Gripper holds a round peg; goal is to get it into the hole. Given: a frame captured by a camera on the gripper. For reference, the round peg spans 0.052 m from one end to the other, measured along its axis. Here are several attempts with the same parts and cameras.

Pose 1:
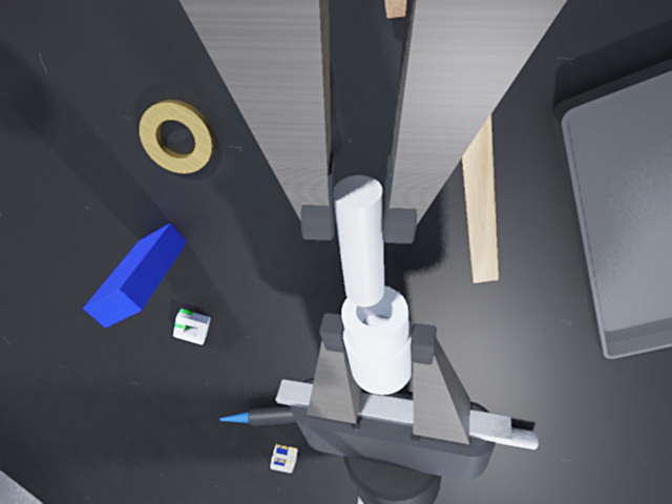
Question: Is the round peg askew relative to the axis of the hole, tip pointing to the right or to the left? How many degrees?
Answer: left, 2.5°

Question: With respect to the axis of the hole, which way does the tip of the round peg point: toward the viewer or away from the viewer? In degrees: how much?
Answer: away, 2.0°

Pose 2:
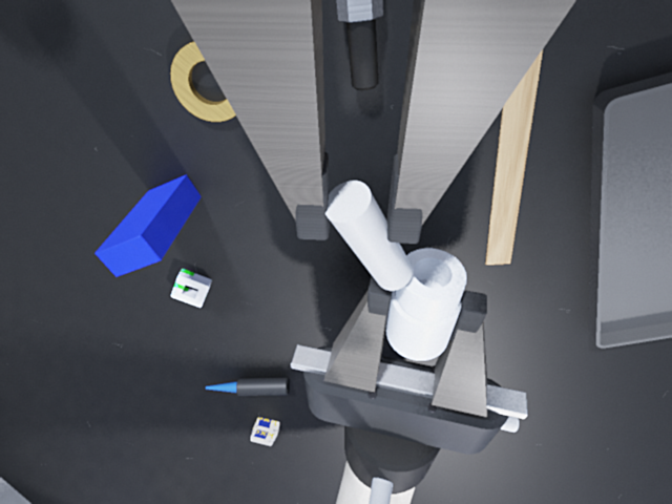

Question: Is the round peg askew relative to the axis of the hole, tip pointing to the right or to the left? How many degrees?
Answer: right, 17.8°

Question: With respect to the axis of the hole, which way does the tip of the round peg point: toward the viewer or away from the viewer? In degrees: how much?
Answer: away, 16.8°

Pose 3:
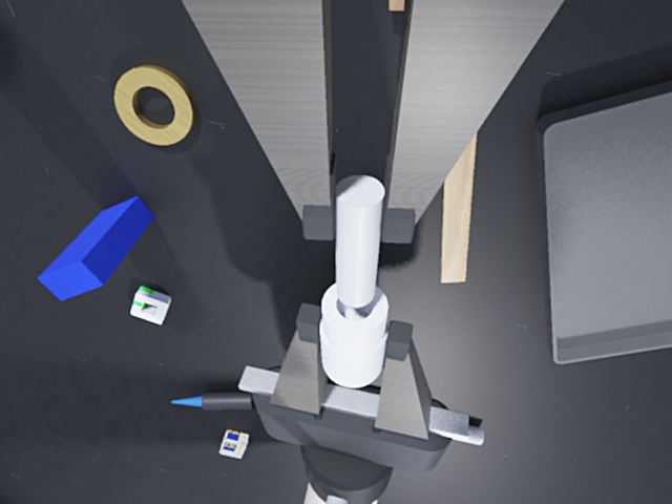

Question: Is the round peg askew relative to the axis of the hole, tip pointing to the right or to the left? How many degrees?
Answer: 0.0°

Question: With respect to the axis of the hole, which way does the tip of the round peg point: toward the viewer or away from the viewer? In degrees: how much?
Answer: 0.0°

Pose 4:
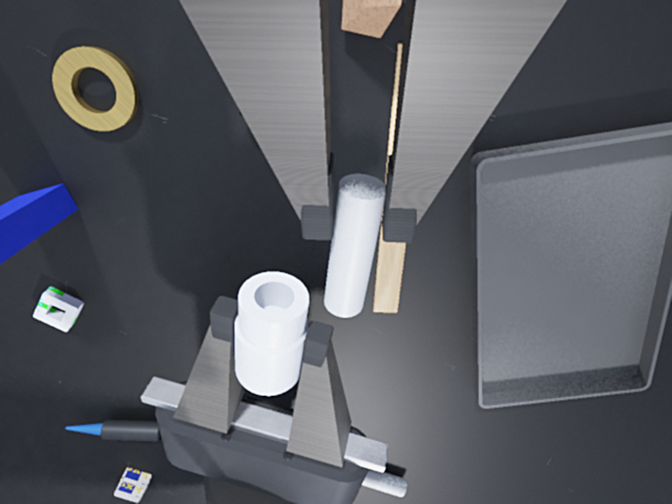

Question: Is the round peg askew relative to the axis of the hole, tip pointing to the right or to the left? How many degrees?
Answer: right, 2.5°

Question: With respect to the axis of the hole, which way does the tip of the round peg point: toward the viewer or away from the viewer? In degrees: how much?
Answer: toward, 1.1°

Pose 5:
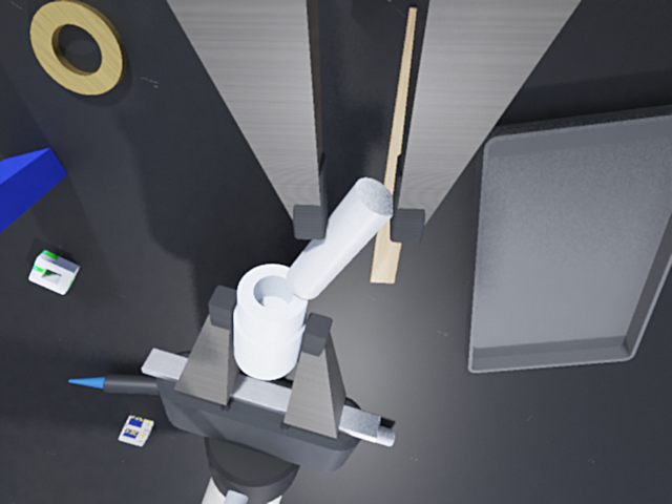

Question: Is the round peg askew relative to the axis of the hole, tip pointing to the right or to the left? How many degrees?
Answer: left, 19.0°

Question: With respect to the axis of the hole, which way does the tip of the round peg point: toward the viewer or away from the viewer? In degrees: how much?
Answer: away, 0.1°

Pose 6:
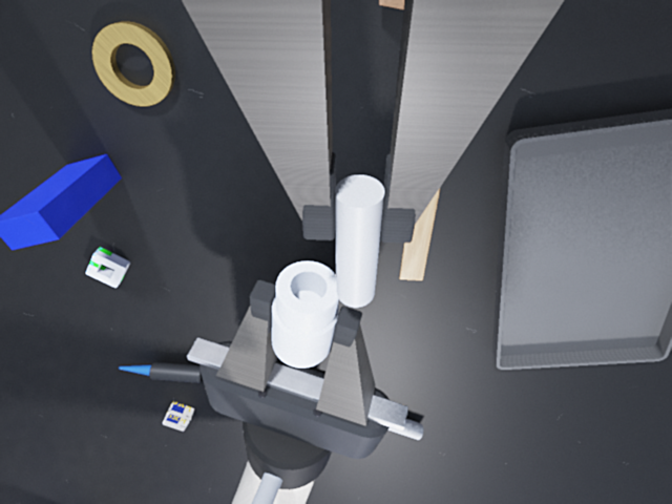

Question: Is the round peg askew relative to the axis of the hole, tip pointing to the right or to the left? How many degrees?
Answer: right, 7.5°

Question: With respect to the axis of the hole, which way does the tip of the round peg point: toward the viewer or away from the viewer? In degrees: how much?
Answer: toward, 0.2°

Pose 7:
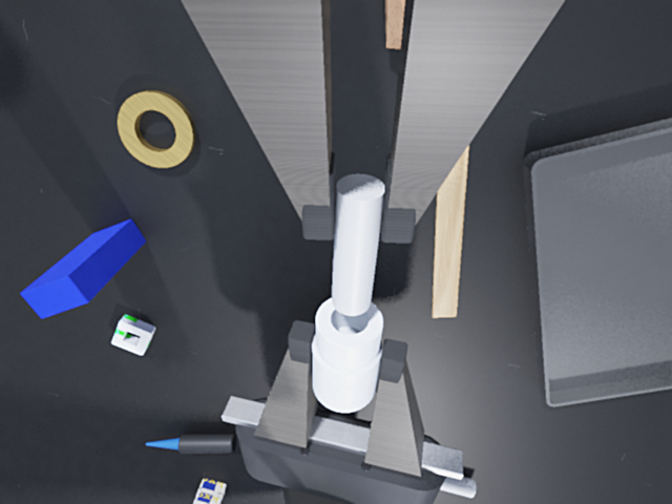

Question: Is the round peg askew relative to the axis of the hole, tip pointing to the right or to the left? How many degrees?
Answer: 0.0°

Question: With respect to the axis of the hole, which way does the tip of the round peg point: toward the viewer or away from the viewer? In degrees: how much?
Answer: toward, 0.2°

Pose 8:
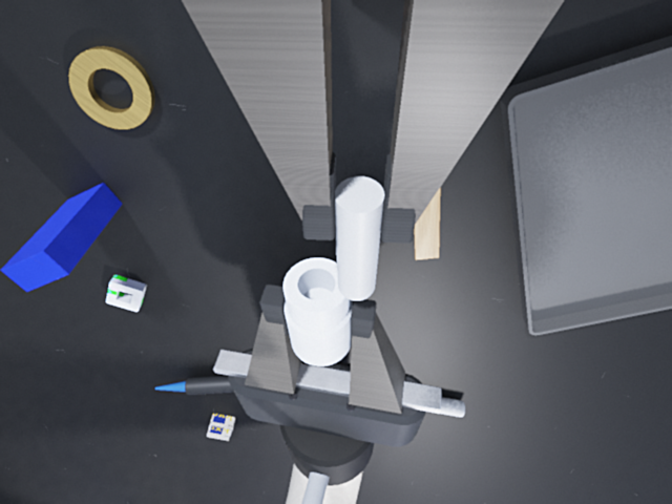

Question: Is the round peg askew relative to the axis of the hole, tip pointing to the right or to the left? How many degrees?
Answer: right, 0.2°

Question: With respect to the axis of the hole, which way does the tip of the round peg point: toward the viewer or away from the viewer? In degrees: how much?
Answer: away, 2.9°
